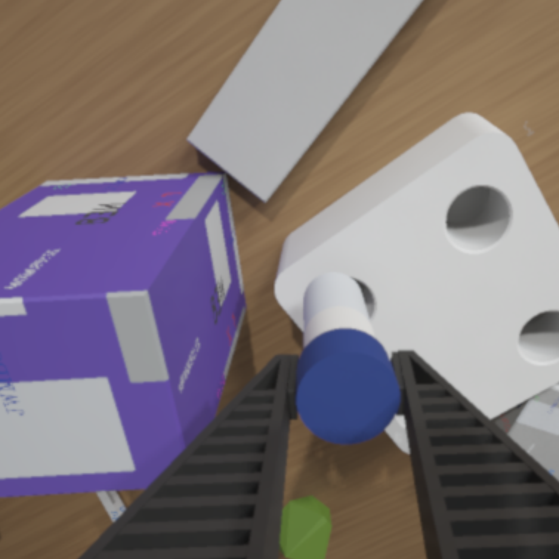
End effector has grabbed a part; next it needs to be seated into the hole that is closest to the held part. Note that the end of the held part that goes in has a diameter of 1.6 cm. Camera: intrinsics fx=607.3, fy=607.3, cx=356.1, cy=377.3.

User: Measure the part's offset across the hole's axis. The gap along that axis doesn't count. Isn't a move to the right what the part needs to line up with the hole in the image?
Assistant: Yes
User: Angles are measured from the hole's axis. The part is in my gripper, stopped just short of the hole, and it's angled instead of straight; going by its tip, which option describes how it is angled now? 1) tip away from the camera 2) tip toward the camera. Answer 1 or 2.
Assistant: 1
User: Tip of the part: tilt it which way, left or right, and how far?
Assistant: 3° to the right
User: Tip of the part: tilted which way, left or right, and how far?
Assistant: 3° to the left
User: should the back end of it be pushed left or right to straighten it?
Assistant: left
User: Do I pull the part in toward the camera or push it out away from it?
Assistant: Push it out away from the camera, 6.0 mm.
